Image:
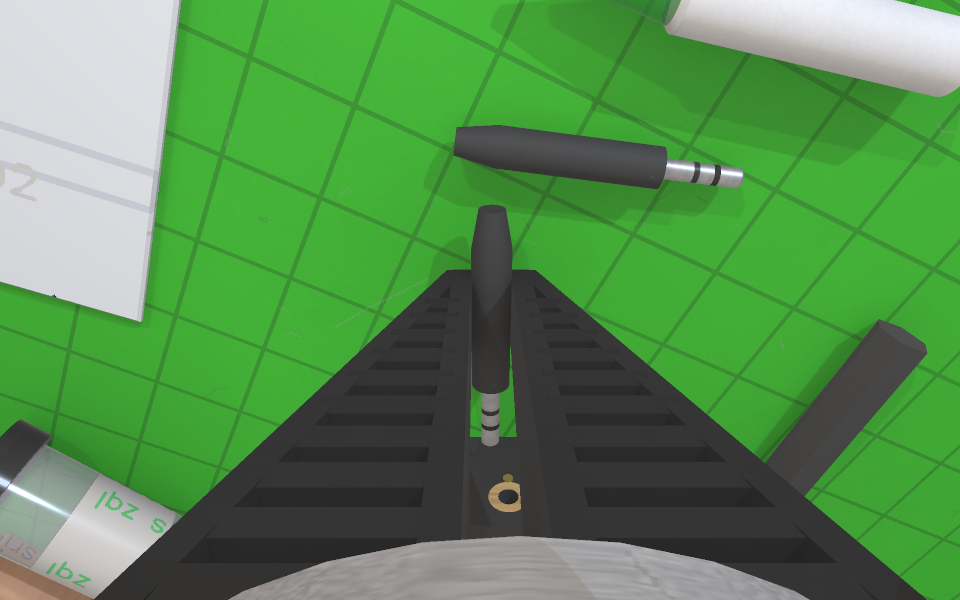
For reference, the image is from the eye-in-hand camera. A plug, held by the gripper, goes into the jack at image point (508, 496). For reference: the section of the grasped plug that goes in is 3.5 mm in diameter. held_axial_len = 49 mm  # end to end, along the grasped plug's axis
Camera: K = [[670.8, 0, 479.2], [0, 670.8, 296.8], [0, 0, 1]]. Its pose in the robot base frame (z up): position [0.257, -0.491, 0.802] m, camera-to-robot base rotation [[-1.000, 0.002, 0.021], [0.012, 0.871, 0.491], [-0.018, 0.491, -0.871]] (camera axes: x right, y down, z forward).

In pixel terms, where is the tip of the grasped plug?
x=490, y=442
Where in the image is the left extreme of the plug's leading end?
x=484, y=442
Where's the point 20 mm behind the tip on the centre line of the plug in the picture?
x=490, y=356
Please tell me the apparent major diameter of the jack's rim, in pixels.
20 px
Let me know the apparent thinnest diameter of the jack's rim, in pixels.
15 px
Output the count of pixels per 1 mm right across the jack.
5.1
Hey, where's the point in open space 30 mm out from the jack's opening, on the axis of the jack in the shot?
x=508, y=372
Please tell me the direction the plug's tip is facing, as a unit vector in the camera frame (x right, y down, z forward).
[0.00, 0.90, 0.44]
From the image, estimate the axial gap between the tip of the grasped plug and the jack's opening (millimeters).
8.0 mm
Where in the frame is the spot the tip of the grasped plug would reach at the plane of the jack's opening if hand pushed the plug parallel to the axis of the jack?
x=490, y=472
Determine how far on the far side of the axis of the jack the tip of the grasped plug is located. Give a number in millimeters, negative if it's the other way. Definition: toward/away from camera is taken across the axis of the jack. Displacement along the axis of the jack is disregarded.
6.7
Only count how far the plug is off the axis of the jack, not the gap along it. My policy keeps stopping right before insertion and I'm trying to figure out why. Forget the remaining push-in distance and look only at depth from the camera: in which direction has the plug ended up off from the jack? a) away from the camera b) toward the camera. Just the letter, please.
a
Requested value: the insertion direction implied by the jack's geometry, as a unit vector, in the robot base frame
[-0.01, 1.00, 0.00]
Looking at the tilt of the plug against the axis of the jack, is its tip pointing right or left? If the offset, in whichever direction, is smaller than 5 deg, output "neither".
neither
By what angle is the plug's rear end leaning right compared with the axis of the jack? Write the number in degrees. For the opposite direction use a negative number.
1
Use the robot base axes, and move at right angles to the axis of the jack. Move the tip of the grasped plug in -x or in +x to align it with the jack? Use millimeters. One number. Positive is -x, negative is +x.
3.5
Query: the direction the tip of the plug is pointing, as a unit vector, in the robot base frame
[0.01, 1.00, 0.06]
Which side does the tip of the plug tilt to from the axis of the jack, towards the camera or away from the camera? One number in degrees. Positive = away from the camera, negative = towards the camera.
-3
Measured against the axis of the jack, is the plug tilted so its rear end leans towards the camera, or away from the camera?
Away
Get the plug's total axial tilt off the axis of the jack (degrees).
4 deg
